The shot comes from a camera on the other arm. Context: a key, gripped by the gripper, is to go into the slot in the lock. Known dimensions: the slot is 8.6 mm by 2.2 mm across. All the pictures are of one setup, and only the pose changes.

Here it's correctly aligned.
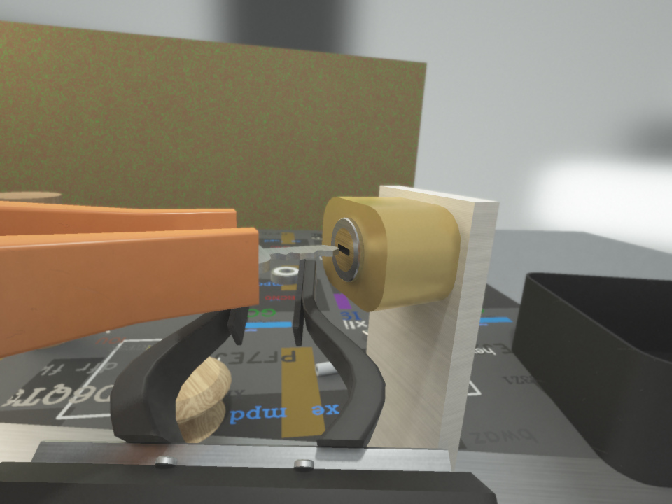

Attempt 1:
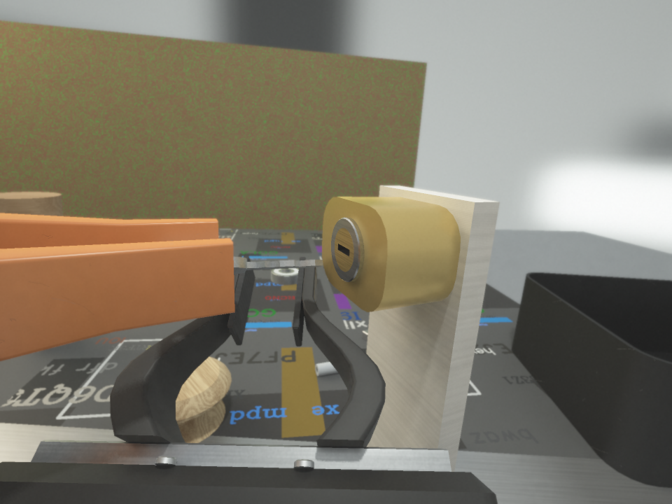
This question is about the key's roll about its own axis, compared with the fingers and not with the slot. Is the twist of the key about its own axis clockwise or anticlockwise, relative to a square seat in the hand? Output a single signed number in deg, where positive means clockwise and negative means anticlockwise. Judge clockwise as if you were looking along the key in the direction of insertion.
-23
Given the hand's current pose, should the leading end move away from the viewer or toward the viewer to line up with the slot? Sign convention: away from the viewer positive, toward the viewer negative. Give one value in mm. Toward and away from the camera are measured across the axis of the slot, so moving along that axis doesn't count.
-1.1
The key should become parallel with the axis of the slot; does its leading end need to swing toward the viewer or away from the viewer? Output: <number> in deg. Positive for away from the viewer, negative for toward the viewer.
7
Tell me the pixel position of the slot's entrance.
[343, 249]
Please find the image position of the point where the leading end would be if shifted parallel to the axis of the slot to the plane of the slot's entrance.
[343, 261]
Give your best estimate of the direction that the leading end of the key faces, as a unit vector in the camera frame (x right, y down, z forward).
[0.95, -0.02, 0.30]

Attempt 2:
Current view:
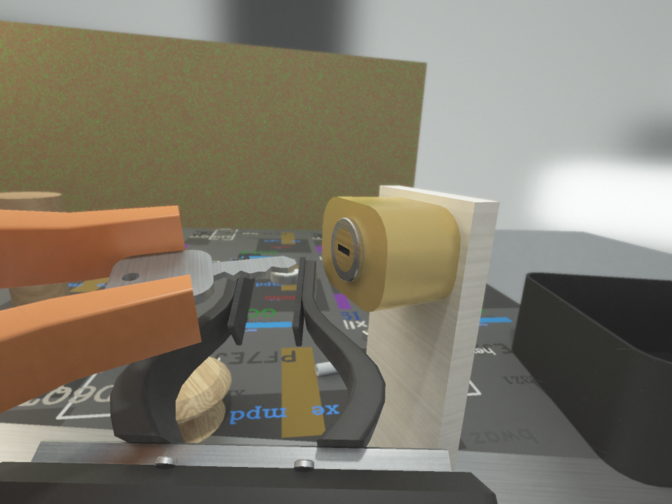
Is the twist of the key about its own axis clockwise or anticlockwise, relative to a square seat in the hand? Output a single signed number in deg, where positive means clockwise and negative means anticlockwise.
-11
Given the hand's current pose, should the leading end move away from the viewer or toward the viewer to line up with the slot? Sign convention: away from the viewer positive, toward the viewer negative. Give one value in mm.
1.5
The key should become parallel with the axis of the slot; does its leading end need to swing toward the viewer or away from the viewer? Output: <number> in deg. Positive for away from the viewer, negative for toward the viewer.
5
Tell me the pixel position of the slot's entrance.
[343, 249]
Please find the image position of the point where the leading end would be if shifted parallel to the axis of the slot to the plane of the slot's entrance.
[346, 259]
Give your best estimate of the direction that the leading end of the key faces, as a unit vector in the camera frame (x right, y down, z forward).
[0.94, -0.09, 0.33]

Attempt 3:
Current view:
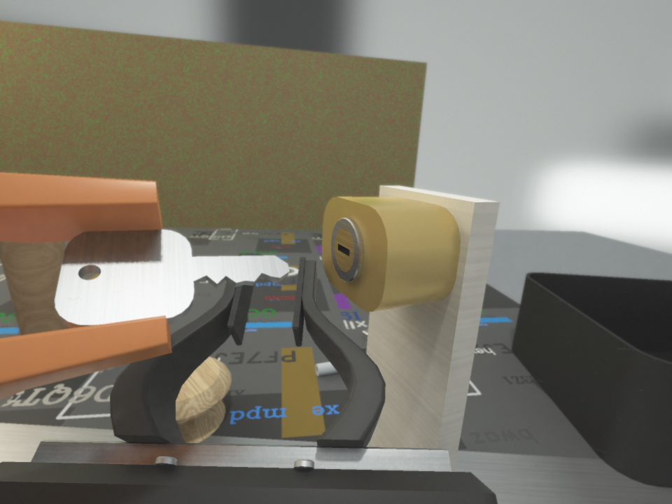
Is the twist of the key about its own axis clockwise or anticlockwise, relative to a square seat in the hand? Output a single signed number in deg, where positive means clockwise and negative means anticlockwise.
-19
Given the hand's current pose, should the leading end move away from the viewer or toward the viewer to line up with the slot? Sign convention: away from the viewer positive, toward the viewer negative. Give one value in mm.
12.5
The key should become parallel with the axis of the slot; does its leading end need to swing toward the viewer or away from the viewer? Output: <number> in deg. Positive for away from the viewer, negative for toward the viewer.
-1
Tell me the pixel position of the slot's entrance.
[343, 249]
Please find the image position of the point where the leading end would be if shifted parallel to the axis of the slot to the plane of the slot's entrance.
[363, 263]
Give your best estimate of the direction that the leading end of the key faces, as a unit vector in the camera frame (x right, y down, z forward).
[0.90, -0.01, 0.43]

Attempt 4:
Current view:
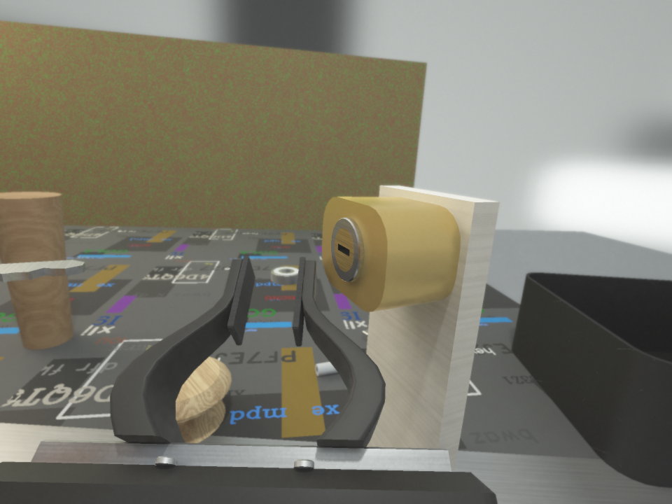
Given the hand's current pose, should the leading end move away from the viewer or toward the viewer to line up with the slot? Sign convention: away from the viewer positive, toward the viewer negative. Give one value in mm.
-0.1
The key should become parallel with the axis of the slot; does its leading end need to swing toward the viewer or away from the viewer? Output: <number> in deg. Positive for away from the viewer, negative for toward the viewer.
0
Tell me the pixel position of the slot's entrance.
[343, 249]
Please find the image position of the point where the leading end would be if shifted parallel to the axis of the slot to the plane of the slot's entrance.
[343, 249]
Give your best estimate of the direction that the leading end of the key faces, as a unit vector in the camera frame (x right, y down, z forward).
[0.91, -0.06, 0.42]

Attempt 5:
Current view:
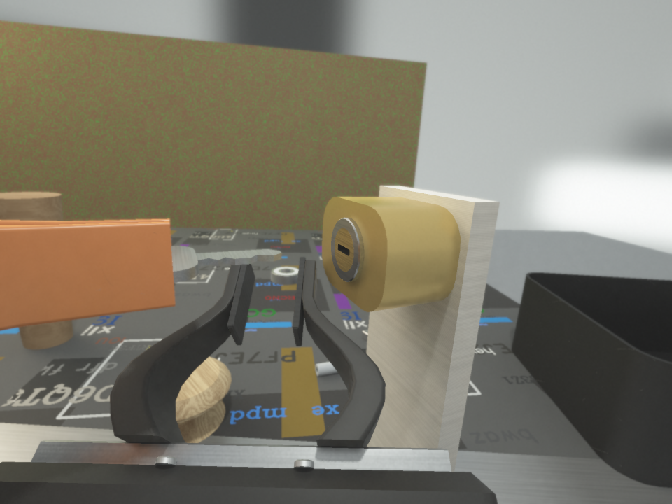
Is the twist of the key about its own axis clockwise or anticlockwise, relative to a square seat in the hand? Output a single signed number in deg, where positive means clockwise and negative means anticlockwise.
9
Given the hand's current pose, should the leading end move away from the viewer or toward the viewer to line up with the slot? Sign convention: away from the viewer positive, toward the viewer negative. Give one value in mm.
0.0
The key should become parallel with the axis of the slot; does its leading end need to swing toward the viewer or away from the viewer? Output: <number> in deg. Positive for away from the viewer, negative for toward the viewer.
0
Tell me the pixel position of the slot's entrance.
[343, 249]
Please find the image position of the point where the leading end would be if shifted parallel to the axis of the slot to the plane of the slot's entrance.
[343, 250]
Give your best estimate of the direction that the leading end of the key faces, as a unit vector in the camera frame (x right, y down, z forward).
[0.91, -0.06, 0.42]

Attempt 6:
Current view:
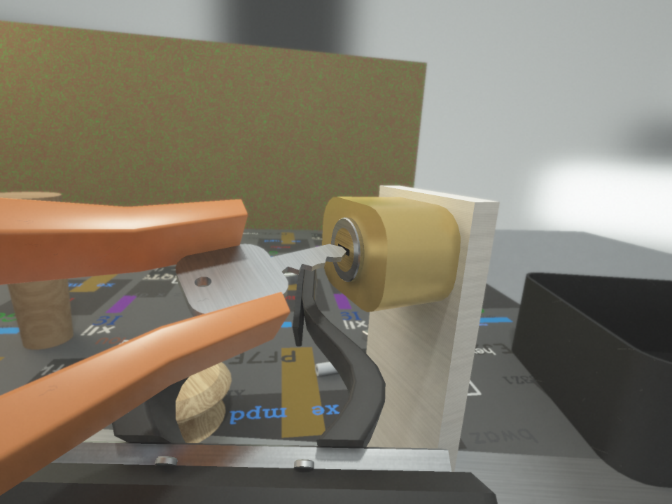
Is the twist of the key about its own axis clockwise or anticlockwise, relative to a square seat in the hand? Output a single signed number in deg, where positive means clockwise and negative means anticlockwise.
-23
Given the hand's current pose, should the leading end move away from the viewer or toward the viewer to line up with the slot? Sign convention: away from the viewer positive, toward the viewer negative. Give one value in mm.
2.3
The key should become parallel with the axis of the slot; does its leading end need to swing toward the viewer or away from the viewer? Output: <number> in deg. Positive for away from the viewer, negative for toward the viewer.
-8
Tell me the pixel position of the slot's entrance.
[343, 249]
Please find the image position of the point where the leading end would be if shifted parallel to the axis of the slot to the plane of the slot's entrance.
[346, 251]
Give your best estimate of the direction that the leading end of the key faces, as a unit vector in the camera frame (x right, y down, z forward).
[0.83, -0.20, 0.53]

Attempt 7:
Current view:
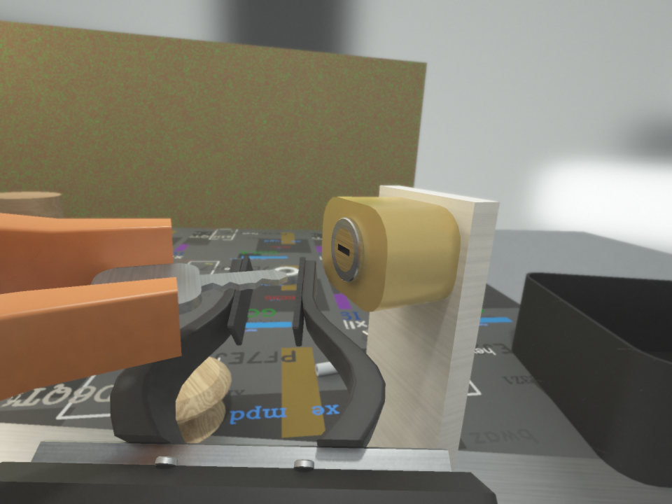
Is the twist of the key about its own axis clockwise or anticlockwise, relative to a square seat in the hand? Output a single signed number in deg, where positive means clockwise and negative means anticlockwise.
-9
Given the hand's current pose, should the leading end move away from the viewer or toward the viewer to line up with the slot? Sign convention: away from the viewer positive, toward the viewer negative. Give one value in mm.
2.8
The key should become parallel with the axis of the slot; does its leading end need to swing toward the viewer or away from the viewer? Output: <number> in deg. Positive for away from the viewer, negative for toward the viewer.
2
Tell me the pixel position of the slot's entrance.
[343, 249]
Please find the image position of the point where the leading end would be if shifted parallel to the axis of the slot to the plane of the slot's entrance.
[349, 271]
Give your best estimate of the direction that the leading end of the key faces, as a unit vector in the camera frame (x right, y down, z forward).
[0.92, -0.05, 0.39]
